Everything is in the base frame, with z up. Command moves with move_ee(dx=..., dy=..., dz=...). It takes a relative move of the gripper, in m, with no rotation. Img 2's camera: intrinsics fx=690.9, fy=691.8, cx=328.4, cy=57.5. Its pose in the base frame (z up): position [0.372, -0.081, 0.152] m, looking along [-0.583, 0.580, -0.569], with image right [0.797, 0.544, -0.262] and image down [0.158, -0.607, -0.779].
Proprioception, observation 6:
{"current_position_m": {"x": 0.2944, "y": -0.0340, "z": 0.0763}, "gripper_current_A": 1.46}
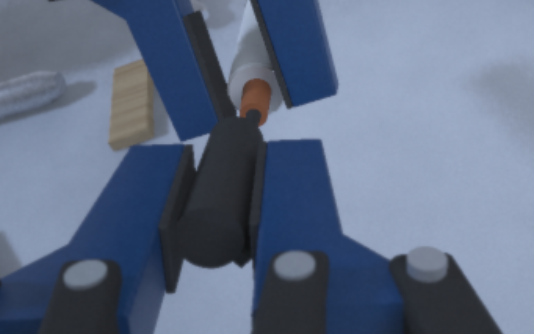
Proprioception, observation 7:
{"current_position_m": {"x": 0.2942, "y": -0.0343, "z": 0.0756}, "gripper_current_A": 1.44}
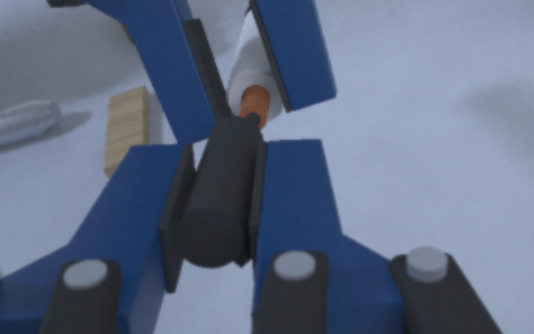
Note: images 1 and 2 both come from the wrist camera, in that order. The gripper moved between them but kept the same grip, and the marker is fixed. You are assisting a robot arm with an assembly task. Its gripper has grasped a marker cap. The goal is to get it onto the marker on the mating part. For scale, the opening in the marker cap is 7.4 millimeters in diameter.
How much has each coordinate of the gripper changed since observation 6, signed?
{"x": -0.0002, "y": -0.0003, "z": -0.0007}
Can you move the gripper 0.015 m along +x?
move_ee(dx=0.0150, dy=0.0000, dz=0.0000)
